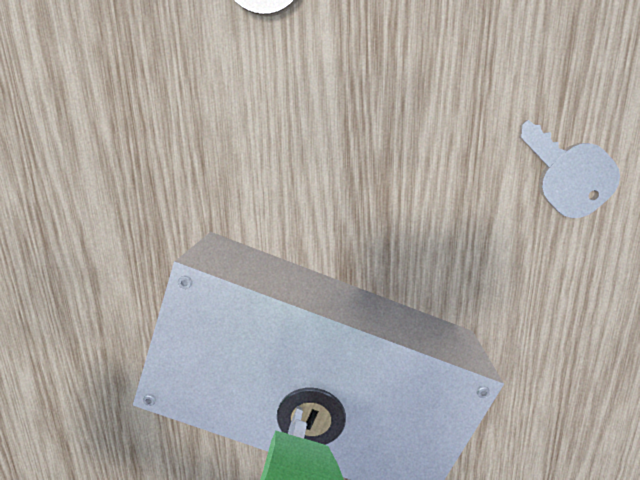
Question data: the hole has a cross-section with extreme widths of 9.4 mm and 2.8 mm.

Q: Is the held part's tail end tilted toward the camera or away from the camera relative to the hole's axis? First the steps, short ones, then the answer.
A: Leading end at [298, 409]
10 mm back along its center line: [294, 426]
If it were straight, that would be at [295, 430]
The difference has a component of 3.8 px toward the camera
At about 2.43 px/mm, that's 3.8 / 2.43 = 1.6 mm
Its tail end leans asin(1.6 / 10) = 9° that way, so its leading end points away from the camera
Answer: Toward

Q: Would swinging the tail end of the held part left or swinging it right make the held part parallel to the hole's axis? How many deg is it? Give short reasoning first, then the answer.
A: Leading end at [298, 409]
10 mm back along its center line: [294, 426]
If it were straight, that would be at [295, 430]
The difference has a component of 1.3 px left
At about 2.98 px/mm, that's 1.3 / 2.98 = 0.4 mm
Its tail end leans asin(0.4 / 10) = 2° that way, so its leading end points right
Answer: Right, 2°

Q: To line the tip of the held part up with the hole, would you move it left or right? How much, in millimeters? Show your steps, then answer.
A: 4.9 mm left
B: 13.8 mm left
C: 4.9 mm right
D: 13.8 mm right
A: Leading end at [298, 409], hole at [311, 419]
Gap along the axis ≈ 1.5 mm
Pushed straight in, it lands at [299, 407]
Its miss has a component of 13.4 px left
Scale that way ≈ 2.74 px/mm
Offset = 13.4 / 2.74 = 4.9 mm
Answer: C

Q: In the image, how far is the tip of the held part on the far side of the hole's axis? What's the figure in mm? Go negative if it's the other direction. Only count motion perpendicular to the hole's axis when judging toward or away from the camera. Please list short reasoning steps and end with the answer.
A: Leading end at [298, 409], hole at [311, 419]
Gap along the axis ≈ 1.5 mm
Pushed straight in, it lands at [299, 407]
Its miss has a component of 10.8 px toward the camera
Scale that way ≈ 2.26 px/mm
Offset = 10.8 / 2.26 = 4.8 mm
Answer: -4.8
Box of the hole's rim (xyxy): [303, 408, 319, 430]
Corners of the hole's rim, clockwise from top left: [312, 408], [319, 411], [310, 430], [303, 428]
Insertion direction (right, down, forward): [0.04, -0.29, 0.95]
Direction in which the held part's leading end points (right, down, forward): [0.06, -0.13, 0.99]
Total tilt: 9°
